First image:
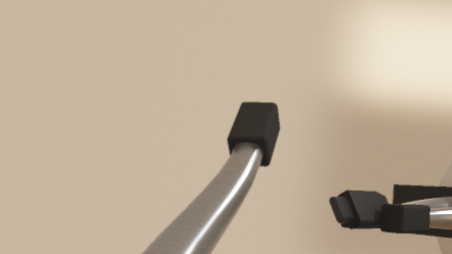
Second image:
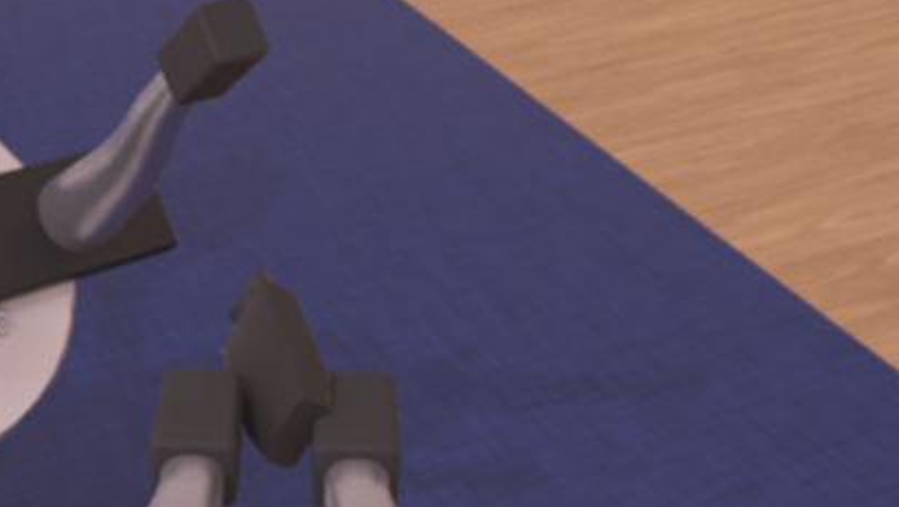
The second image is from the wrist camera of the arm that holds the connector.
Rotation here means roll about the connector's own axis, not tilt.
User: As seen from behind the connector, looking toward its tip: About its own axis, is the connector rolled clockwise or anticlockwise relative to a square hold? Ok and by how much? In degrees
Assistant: Clockwise, 28.8°

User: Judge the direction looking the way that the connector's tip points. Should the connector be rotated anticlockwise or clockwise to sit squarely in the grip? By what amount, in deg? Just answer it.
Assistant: Anticlockwise, 28.8°

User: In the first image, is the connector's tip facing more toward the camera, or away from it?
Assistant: Toward

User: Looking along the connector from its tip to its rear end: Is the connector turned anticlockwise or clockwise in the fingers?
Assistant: Anticlockwise

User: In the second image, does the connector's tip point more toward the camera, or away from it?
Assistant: Away

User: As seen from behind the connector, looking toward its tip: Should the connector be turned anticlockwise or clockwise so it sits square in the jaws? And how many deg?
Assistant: Anticlockwise, 28.8°
